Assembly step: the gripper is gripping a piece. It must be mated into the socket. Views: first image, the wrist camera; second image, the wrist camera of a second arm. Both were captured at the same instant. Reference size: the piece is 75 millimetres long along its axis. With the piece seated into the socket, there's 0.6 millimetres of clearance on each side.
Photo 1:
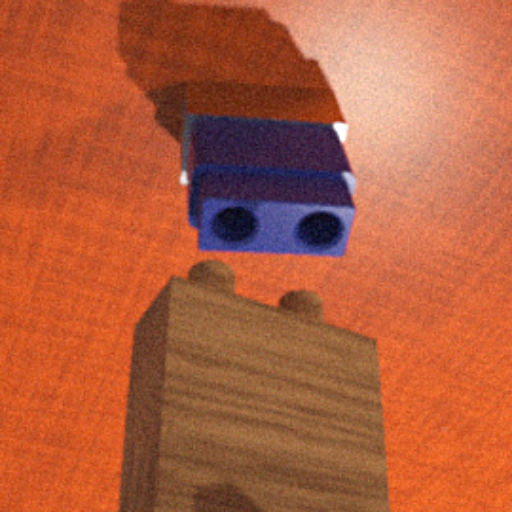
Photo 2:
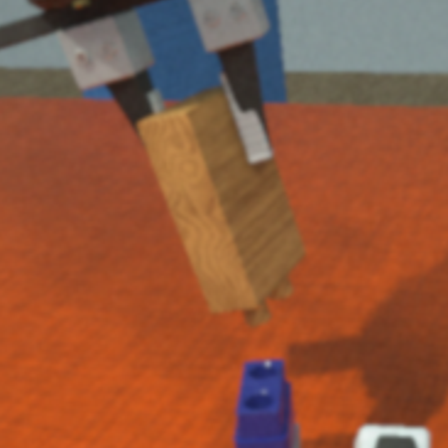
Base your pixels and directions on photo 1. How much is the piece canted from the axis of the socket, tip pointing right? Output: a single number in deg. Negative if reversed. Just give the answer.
7
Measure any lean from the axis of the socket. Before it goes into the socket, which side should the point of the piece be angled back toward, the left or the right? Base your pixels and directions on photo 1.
It should be angled back toward the left.
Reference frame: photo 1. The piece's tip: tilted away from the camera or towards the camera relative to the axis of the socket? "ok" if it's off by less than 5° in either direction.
Towards
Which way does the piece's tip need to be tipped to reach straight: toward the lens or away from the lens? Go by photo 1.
Away from the lens, by 12°.
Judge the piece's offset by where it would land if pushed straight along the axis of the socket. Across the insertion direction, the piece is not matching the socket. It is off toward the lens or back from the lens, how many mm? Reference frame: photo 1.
Toward the lens, 7.6 mm.
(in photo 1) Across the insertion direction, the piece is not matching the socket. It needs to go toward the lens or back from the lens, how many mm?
Back from the lens, 7.6 mm.
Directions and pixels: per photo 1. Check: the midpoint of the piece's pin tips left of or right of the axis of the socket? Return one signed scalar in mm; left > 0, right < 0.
5.9
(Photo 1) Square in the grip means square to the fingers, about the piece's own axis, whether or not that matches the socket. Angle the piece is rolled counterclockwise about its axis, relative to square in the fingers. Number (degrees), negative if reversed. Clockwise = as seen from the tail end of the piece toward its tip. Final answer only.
-21
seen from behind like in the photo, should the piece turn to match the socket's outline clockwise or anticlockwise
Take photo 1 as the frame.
anticlockwise
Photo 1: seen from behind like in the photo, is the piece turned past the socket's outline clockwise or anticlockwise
clockwise
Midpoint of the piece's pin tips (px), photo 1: (257, 286)
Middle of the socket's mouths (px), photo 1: (276, 229)
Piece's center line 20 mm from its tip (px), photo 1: (257, 377)
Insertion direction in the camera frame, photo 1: [-0.10, -0.77, 0.63]
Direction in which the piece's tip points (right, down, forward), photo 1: [0.00, -0.89, 0.46]
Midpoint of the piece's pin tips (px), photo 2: (271, 308)
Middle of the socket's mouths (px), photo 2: (261, 384)
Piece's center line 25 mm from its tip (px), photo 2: (247, 244)
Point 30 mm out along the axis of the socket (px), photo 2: (251, 310)
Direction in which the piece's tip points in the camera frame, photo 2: [0.26, 0.88, 0.41]
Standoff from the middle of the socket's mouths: 26.5 mm
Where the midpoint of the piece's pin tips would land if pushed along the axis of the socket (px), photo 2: (278, 372)
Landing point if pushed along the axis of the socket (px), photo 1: (246, 206)
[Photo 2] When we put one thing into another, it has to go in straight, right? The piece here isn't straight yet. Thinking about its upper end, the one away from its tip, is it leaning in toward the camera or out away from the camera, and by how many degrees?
Out away from the camera, 5 degrees.
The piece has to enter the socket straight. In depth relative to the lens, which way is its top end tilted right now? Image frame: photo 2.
Away from the lens
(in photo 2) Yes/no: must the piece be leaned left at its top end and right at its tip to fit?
no
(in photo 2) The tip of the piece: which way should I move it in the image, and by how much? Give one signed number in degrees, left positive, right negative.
13°
